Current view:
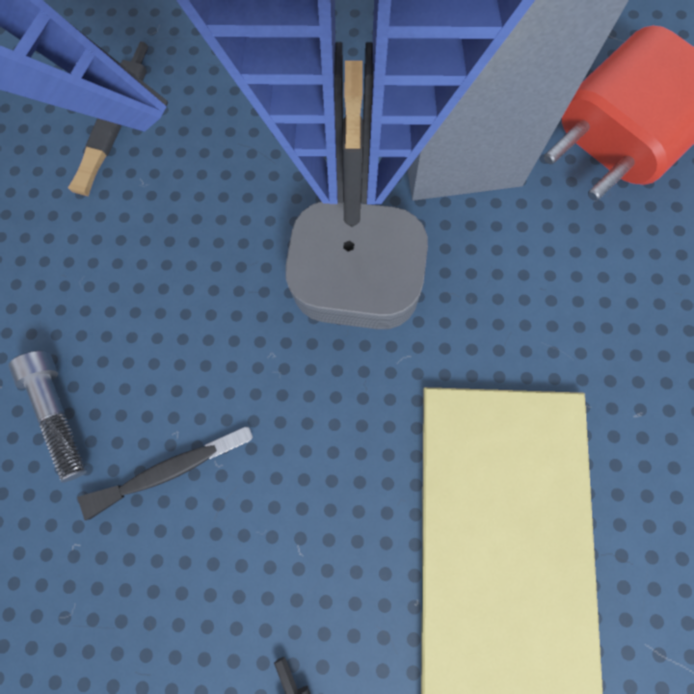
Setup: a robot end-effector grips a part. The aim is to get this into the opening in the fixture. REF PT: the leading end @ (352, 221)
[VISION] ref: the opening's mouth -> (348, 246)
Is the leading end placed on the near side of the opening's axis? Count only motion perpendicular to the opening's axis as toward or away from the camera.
no
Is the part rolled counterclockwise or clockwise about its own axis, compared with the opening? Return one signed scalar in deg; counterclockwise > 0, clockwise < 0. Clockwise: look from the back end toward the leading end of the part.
7.4
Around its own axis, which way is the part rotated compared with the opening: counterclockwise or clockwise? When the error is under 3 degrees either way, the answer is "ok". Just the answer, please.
counterclockwise
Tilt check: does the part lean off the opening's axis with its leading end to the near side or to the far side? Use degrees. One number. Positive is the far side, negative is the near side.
5.2
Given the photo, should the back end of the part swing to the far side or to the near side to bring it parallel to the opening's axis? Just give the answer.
far side
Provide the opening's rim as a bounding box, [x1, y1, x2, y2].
[342, 240, 354, 251]
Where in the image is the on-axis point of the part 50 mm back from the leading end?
(353, 127)
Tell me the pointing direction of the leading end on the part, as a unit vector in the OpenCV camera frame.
[0.01, 0.13, 0.99]
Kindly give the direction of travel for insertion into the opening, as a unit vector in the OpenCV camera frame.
[0.04, 0.21, 0.98]
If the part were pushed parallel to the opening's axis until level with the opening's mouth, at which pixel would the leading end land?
(353, 236)
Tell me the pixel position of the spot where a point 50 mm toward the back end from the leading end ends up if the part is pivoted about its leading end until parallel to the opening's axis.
(344, 107)
